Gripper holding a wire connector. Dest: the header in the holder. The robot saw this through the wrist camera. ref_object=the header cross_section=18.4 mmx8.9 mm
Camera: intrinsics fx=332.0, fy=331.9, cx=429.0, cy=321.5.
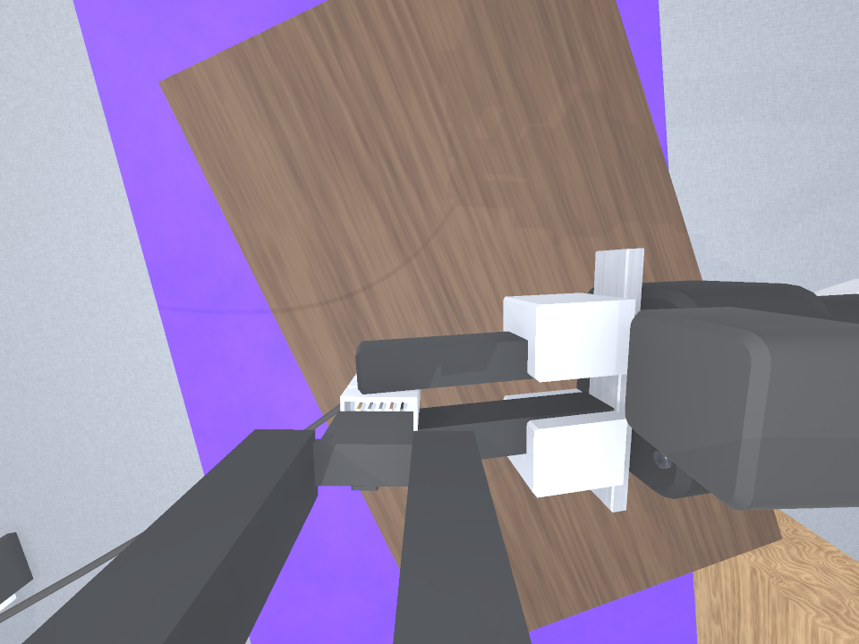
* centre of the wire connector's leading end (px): (376, 427)
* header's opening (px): (378, 417)
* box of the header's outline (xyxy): [344, 401, 412, 433]
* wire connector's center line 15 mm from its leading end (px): (364, 462)
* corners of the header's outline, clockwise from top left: (344, 401), (412, 402), (412, 433), (345, 432)
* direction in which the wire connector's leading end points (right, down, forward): [0.00, -0.16, 0.99]
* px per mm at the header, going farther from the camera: 3.5
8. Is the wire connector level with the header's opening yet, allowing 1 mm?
no
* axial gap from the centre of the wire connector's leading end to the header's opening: 9 mm
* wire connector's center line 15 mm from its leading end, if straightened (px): (364, 462)
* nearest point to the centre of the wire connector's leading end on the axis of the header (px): (373, 433)
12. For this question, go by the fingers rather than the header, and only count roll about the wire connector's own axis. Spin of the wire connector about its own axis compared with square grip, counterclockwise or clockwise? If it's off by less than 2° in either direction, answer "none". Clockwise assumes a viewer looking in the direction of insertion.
none
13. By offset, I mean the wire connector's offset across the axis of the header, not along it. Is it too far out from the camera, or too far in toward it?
Too far in toward the camera, 2 mm.
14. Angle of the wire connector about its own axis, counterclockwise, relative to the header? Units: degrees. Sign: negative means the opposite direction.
0
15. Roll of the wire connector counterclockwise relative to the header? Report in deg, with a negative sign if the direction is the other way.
0
